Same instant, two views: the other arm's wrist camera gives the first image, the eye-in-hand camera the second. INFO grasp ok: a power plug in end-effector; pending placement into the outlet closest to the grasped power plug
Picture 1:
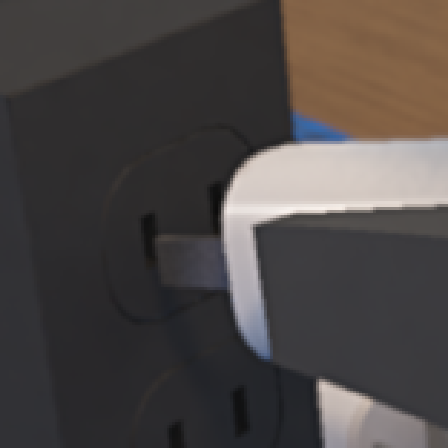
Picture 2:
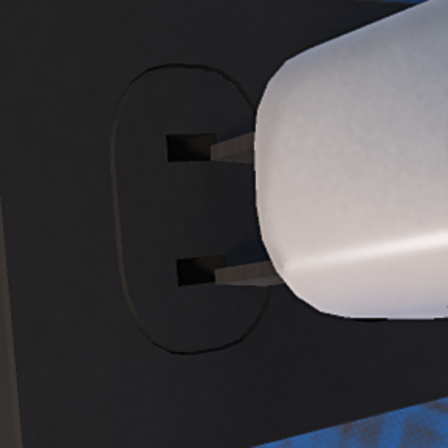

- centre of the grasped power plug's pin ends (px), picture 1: [192, 250]
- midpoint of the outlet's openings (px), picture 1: [184, 224]
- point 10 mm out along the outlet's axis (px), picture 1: [237, 239]
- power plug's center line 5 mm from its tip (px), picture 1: [220, 250]
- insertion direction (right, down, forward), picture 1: [-0.67, -0.20, 0.71]
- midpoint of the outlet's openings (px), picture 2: [197, 209]
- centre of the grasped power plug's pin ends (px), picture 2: [235, 216]
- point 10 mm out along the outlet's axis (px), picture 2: [285, 197]
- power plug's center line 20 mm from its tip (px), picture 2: [409, 177]
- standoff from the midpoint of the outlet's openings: 2.3 mm
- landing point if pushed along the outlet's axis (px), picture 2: [216, 219]
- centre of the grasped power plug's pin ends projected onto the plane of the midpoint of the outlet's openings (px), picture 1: [180, 246]

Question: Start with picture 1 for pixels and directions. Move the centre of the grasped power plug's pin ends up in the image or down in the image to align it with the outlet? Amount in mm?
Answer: up, 3.0 mm

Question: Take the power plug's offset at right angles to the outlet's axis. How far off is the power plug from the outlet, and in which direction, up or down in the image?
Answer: 3.0 mm down

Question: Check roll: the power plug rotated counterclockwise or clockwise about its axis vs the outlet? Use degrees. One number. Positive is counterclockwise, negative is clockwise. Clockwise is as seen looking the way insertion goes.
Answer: -7.3

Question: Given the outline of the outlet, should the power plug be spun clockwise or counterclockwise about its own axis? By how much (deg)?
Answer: counterclockwise, 7.3°

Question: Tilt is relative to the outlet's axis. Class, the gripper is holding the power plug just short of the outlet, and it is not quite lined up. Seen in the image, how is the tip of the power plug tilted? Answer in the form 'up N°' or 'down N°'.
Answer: down 10.7°

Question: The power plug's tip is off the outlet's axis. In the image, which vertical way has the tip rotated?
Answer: Down
